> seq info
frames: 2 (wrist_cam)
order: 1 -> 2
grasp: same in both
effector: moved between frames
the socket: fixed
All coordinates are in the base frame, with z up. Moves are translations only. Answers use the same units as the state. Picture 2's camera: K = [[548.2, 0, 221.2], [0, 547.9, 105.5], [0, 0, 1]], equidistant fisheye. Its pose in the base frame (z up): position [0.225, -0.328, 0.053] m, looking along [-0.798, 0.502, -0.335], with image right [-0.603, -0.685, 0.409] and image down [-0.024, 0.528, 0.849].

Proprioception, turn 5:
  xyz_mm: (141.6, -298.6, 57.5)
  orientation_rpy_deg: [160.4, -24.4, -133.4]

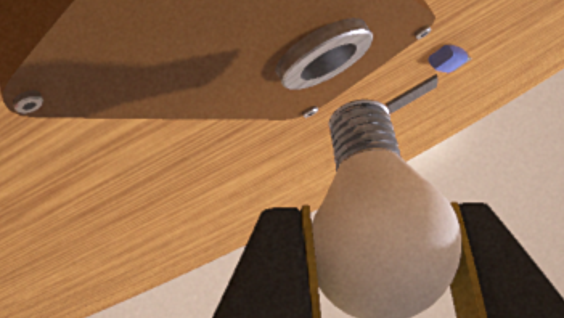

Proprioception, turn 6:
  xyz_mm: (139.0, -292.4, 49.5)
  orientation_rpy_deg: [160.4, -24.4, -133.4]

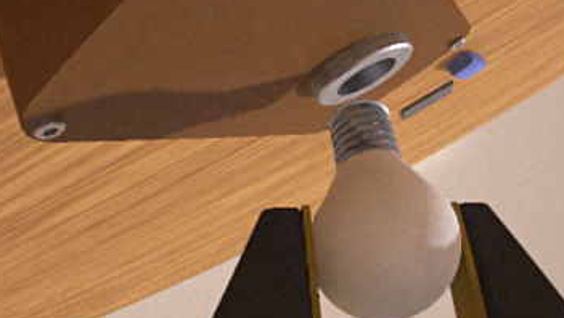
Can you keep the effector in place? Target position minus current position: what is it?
(0.0, 0.0, 0.0)

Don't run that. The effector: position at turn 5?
(141.6, -298.6, 57.5)
